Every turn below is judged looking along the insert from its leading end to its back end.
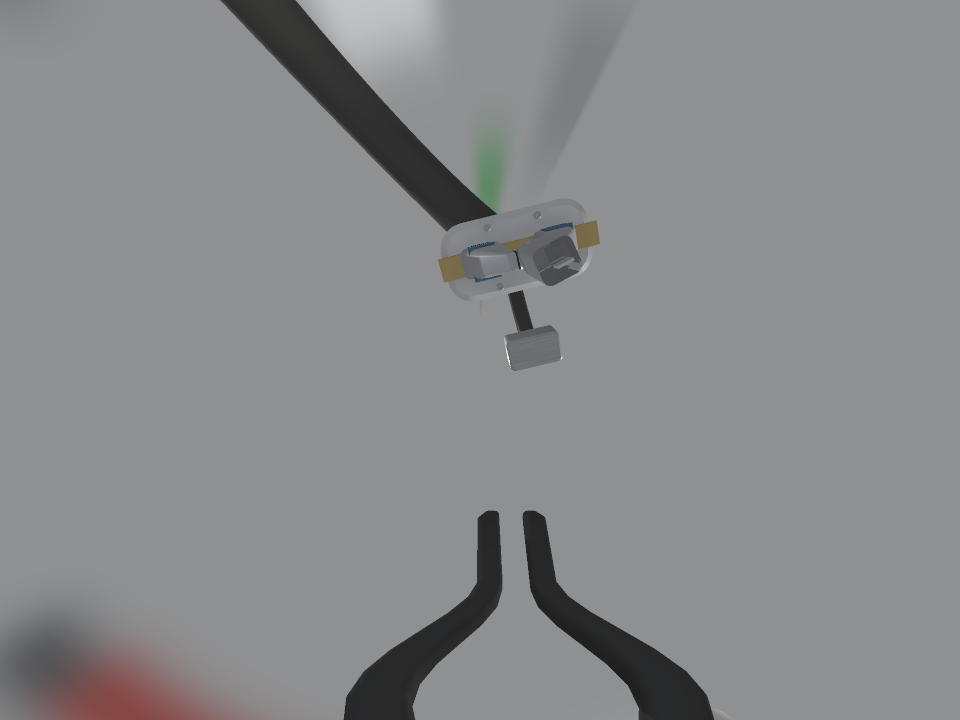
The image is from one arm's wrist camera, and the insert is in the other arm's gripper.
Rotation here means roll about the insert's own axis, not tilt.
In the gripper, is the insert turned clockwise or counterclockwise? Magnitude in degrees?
Counterclockwise, 15°
